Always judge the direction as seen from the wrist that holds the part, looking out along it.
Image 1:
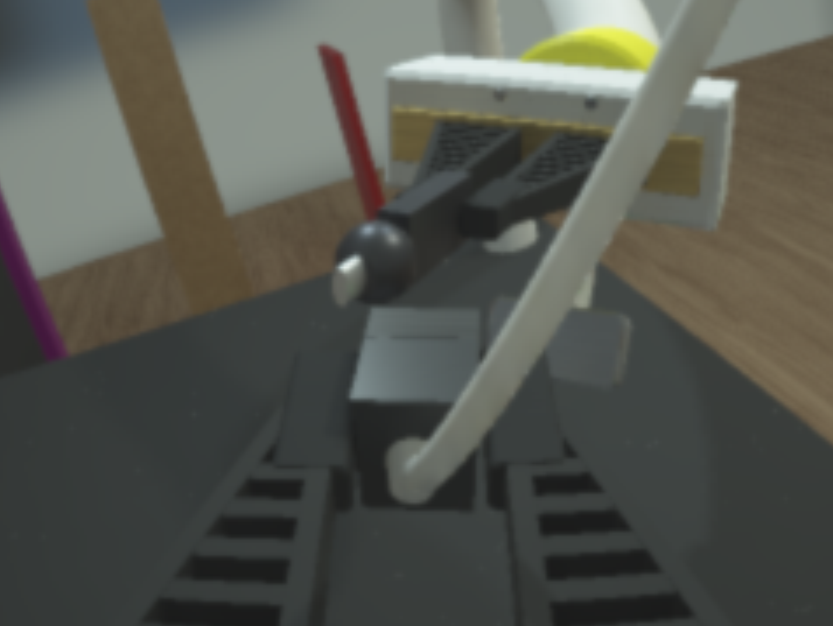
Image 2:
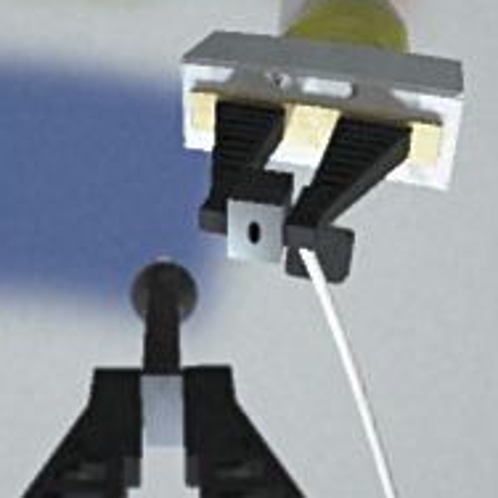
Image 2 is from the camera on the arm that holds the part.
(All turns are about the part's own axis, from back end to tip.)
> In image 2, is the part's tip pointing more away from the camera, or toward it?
Away
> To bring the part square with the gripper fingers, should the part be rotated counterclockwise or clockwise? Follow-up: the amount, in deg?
0 degrees
